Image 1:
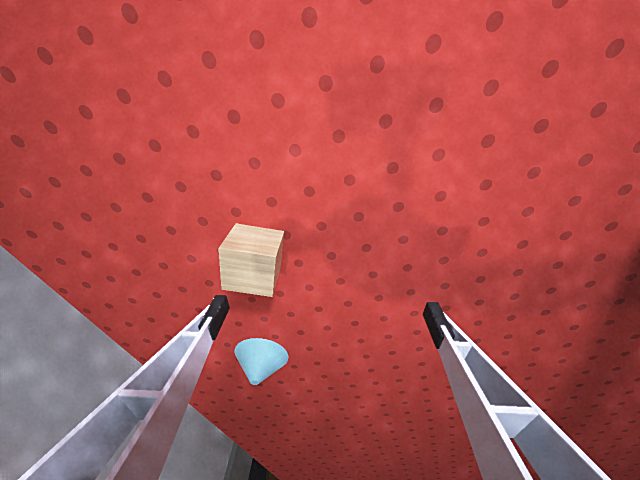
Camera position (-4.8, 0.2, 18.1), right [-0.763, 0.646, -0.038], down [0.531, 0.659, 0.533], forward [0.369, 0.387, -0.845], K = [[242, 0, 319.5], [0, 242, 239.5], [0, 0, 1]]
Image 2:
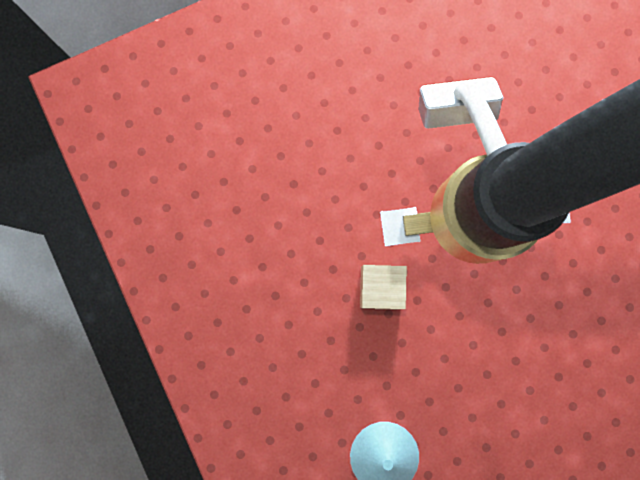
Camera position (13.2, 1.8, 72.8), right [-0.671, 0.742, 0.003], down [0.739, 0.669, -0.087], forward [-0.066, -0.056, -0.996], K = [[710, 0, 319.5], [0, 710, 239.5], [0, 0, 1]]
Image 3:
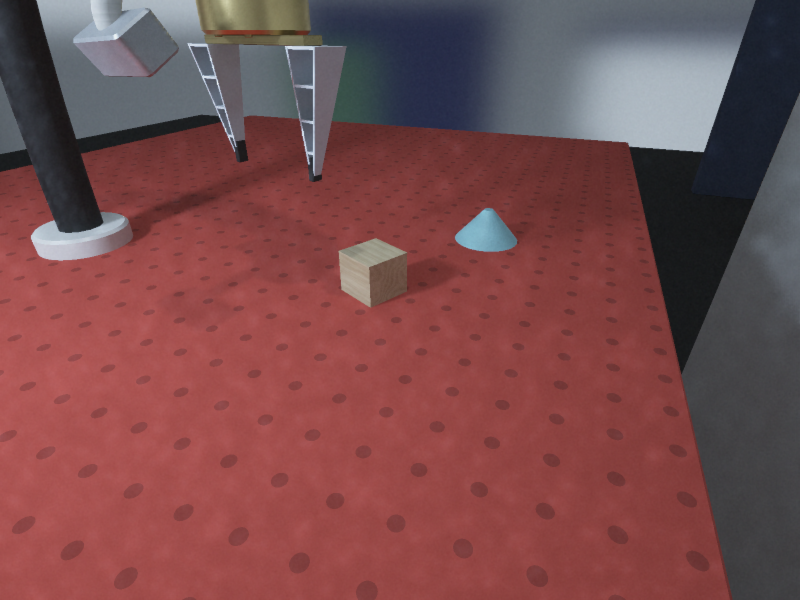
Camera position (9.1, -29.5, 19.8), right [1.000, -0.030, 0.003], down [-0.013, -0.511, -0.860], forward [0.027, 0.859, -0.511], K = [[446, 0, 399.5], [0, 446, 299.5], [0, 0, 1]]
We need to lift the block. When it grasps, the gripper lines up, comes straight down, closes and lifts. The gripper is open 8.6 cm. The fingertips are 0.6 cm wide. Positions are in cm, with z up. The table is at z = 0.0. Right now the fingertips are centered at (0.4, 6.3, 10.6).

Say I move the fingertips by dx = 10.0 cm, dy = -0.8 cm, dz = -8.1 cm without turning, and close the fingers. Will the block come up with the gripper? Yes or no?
No
